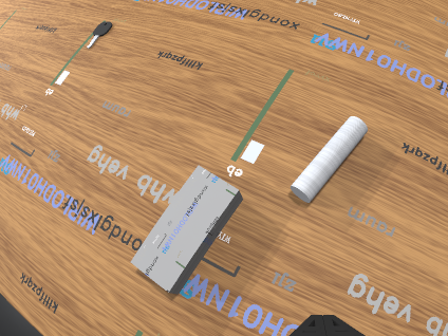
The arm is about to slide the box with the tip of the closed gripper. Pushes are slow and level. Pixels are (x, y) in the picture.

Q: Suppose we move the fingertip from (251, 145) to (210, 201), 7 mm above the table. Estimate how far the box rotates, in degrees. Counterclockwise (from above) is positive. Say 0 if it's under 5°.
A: 0
